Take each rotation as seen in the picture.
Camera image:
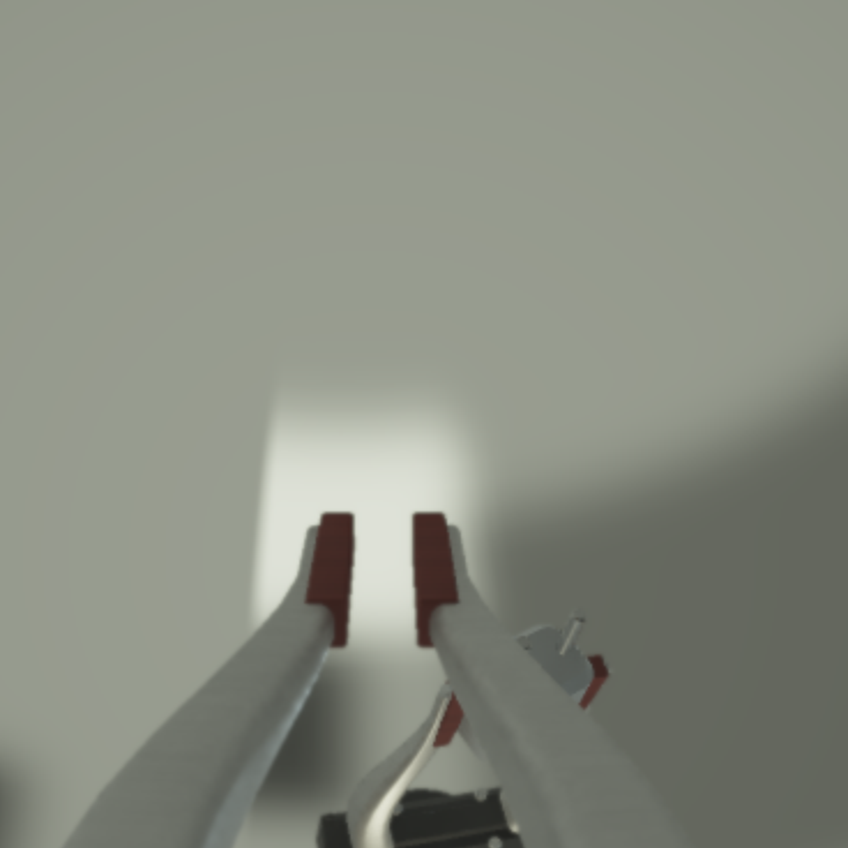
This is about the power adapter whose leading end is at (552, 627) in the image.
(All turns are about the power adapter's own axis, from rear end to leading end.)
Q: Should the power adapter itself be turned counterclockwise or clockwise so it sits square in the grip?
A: clockwise
